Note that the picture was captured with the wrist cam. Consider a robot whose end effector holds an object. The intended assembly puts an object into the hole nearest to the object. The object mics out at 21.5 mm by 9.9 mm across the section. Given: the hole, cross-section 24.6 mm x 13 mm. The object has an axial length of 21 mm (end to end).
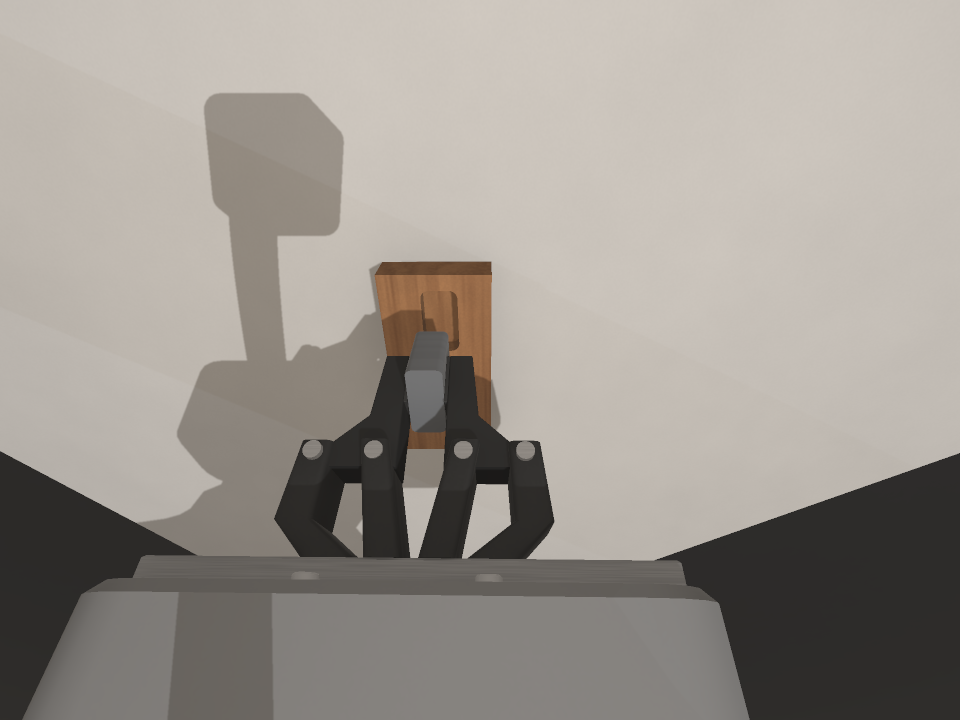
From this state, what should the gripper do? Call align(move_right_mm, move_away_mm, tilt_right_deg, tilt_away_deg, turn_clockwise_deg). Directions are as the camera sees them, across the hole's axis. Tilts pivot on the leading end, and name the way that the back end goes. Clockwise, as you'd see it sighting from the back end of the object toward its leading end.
align(-0.4, 0.0, 0, 0, 0)

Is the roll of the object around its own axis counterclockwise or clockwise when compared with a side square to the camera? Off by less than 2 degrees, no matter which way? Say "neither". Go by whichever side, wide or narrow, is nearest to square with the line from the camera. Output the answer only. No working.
counterclockwise

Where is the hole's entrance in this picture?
(440, 322)

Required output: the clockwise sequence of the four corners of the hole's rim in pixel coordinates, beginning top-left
(419, 290), (457, 290), (459, 350), (425, 350)

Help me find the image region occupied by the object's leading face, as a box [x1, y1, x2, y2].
[415, 331, 451, 388]

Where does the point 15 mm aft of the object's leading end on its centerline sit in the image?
(428, 390)

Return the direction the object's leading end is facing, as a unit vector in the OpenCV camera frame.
[0.01, -0.55, 0.83]

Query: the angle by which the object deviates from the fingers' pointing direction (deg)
22.6

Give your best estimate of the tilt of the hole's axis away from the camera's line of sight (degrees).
29.2

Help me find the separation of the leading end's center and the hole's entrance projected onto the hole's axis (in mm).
25.4

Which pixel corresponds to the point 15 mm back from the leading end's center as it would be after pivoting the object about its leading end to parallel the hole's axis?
(428, 390)

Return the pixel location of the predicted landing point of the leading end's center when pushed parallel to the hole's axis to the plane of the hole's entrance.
(441, 322)

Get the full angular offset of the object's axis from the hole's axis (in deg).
0.3
